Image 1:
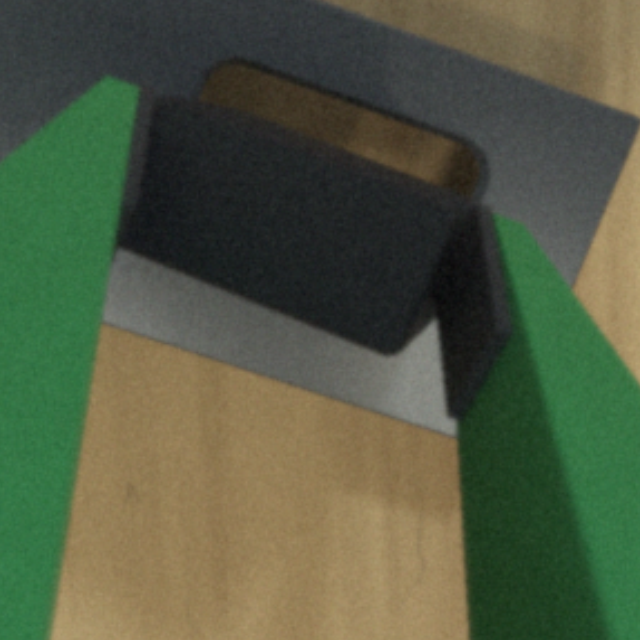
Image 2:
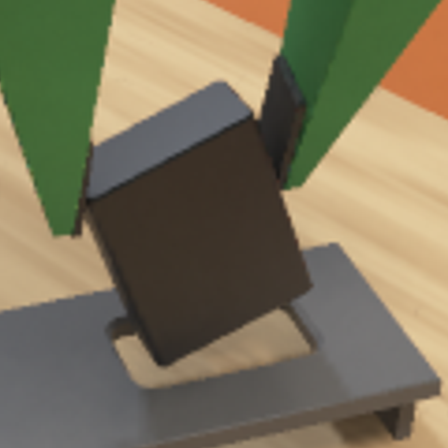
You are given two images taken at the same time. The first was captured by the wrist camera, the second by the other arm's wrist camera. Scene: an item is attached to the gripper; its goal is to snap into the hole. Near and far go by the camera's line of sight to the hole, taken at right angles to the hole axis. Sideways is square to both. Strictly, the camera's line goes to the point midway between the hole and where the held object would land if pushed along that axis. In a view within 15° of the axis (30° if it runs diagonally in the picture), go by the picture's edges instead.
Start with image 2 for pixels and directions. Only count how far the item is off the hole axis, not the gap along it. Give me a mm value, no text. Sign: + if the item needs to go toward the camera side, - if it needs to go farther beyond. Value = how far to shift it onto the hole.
-1.5

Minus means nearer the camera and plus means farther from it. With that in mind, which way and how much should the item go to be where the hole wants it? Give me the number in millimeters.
+1.5 mm

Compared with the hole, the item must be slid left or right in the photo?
Left

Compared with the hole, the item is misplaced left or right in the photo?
Right

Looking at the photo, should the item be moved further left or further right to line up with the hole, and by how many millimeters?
Further left, 1.3 mm

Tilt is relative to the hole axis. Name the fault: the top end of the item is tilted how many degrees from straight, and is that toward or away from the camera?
2 degrees toward the camera

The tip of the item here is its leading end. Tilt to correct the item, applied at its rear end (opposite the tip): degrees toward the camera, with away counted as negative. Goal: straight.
-2°

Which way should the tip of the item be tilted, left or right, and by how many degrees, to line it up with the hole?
Left, 20 degrees

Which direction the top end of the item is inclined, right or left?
It is inclined to the left.

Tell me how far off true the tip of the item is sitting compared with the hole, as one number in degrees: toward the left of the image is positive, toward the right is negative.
-20°
